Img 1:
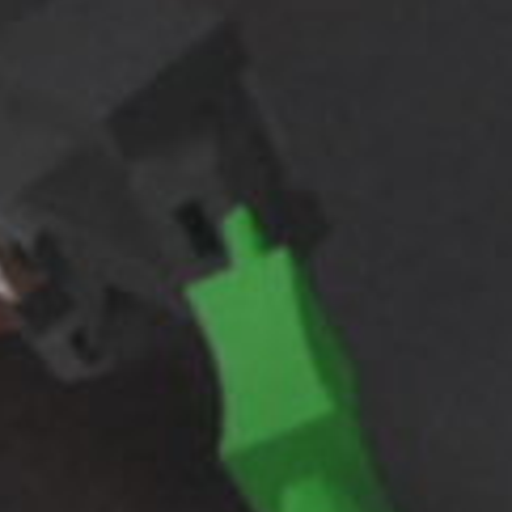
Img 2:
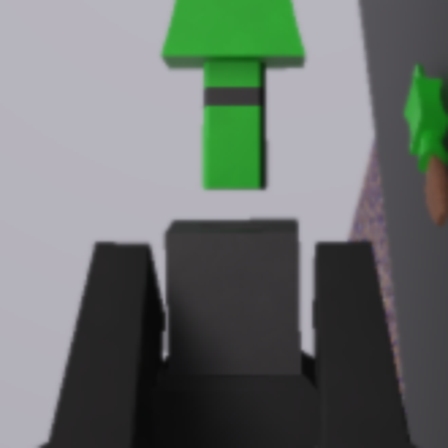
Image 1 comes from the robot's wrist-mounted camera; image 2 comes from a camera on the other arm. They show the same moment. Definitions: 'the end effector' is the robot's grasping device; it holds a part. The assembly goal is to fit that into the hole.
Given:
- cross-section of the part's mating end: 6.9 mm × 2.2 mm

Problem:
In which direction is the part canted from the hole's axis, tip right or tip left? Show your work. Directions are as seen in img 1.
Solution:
Tip at (246, 237)
30 mm back along its center line: (309, 468)
If it were straight, that would be at (242, 487)
The difference has a component of 66.0 px right
At about 13.71 px/mm, that's 66.0 / 13.71 = 4.8 mm
Its rear end leans asin(4.8 / 30) = 9° that way, so its tip points left
Answer: left

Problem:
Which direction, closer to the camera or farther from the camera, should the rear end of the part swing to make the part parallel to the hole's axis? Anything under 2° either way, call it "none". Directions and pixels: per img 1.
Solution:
farther

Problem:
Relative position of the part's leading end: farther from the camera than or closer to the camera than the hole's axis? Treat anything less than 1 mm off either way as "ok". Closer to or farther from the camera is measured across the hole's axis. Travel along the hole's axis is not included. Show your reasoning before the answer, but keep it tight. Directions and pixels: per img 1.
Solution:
Img 1: tip at (246, 237), hole at (199, 230)
Img 2: tip at (234, 189), hole at (233, 225)
Let g be the gap along the axis, d the offset away from img 1's camera, and s the offset to the right in img 1
s ≈ 4.3 mm
In img 1 it looks 0.3 mm out along the axis: 0.62 g + 0.79 d - 0.02 s = 0.3
In img 2 it looks 3.9 mm out along the axis: 0.99 g - 0.08 d + 0.15 s = 3.9
Solving: g = 3.1 mm, d = -2.0 mm
Answer: closer
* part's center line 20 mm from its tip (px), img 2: (234, 7)
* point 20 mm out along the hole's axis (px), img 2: (230, 32)
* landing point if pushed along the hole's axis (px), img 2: (234, 218)
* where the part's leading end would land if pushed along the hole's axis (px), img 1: (246, 215)

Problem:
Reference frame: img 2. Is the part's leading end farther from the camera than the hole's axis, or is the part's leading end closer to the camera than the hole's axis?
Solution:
farther

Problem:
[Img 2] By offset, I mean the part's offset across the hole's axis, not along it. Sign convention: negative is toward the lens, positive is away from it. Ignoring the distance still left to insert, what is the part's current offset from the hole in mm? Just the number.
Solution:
4.7

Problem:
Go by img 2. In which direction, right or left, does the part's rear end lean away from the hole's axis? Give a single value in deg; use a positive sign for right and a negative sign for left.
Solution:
1

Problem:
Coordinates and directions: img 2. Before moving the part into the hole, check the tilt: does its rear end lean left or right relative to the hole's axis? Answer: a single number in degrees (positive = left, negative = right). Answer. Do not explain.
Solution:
-1
